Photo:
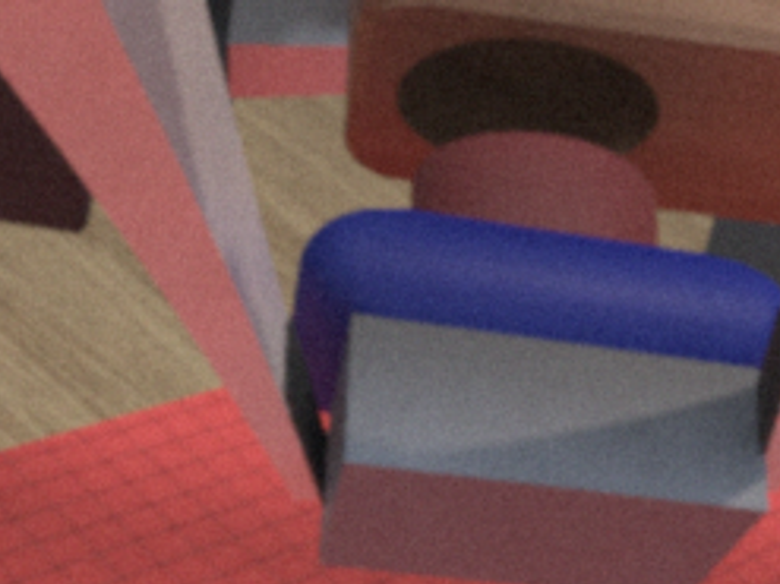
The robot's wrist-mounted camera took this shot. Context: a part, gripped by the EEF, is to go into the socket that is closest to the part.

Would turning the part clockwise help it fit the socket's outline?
No.
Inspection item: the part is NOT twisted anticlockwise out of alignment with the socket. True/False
True
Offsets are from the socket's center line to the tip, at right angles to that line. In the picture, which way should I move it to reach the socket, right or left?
left
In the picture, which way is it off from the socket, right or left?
right
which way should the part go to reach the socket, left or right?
left
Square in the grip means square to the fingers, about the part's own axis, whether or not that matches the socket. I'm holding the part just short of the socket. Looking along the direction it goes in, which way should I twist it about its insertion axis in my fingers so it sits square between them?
Counterclockwise
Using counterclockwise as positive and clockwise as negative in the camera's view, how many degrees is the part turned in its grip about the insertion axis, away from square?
-15°
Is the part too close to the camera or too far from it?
Too far
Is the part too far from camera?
Yes
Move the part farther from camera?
No
